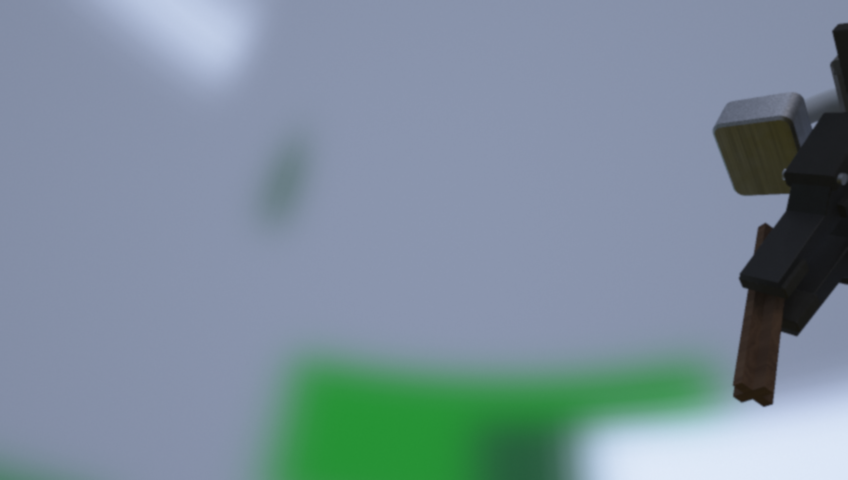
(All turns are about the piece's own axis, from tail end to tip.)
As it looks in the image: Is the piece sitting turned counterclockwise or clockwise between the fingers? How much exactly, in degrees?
Counterclockwise, 30.8°
